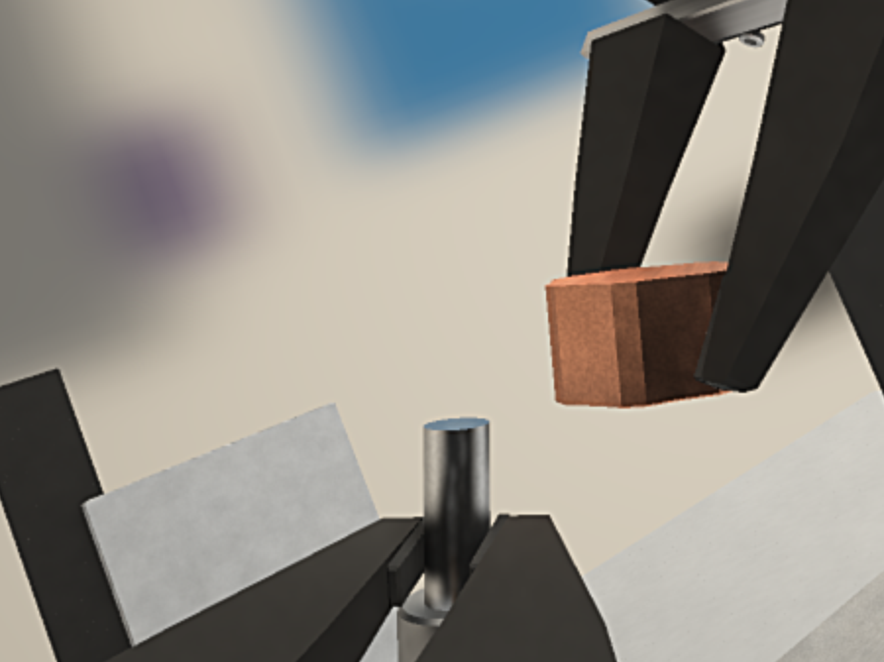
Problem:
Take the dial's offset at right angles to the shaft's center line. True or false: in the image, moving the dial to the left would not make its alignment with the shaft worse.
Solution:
True
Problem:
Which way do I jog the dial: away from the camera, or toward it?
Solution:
toward
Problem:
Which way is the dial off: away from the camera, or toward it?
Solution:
away
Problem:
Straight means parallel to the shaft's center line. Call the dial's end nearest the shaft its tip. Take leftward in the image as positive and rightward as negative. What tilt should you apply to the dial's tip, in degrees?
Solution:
4°
